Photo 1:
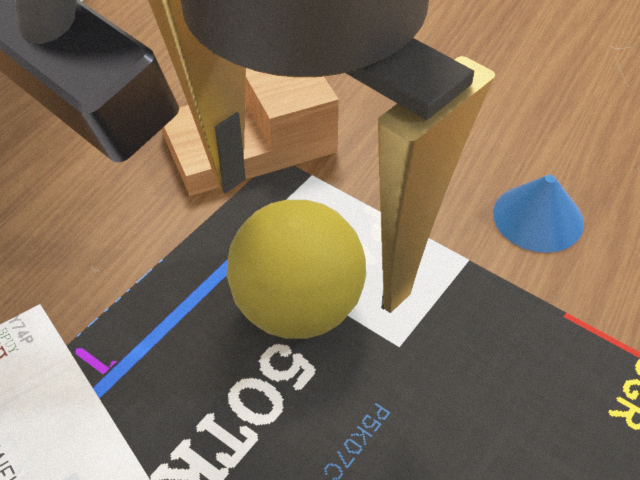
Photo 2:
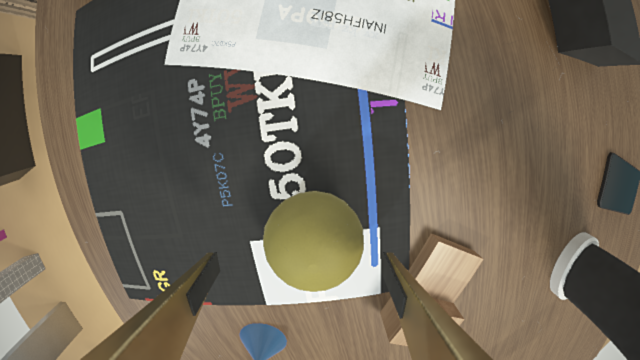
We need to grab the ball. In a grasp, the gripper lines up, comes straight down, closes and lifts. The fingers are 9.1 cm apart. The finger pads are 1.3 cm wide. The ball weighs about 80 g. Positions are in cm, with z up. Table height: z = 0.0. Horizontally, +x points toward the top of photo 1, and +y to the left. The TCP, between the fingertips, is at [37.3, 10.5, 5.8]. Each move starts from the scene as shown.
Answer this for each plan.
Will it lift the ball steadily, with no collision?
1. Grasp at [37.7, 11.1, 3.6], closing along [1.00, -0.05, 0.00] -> Yes
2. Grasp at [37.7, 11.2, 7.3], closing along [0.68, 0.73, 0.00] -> No
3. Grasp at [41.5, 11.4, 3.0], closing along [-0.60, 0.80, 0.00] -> No
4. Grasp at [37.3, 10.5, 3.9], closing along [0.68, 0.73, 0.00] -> Yes
